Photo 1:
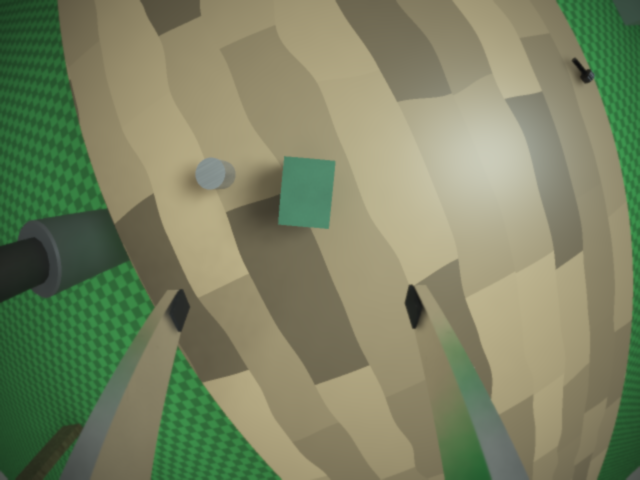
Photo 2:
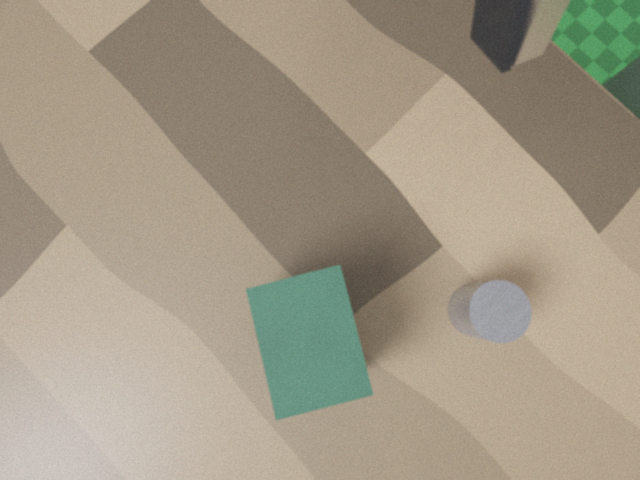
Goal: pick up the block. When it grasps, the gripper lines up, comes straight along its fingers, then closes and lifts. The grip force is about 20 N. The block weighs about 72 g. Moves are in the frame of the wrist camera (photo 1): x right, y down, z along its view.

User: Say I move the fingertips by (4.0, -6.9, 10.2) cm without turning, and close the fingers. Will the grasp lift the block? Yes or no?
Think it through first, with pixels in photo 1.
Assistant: Open fingertips: (293, 183) and (418, 182)
Their height above the table: 2.2 cm
Way in: a finger hits the block at (289, 209).
Answer: No
